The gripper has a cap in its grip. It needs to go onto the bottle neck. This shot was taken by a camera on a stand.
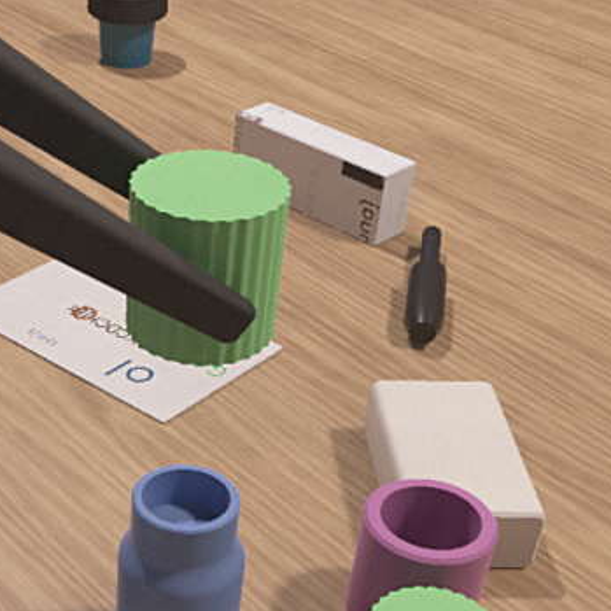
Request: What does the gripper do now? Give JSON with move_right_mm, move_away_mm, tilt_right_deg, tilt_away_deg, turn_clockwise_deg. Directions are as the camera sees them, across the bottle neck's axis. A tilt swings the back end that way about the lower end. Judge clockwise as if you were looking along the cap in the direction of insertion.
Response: {"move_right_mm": -0.1, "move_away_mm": 0.1, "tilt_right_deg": 0, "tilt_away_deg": 0, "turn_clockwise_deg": 0}
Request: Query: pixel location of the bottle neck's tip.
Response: (186, 496)
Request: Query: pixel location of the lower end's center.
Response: (199, 325)
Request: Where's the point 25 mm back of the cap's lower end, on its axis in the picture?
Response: (209, 196)
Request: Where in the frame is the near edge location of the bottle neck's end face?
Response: (183, 530)
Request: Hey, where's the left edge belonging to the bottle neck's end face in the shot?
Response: (133, 492)
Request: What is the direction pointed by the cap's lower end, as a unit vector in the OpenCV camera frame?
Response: [-0.02, 0.76, 0.65]
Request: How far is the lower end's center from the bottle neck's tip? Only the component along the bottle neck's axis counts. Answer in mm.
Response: 39.6 mm
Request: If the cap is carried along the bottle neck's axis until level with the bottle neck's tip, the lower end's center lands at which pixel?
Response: (186, 496)
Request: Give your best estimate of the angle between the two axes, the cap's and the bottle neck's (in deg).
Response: 0°
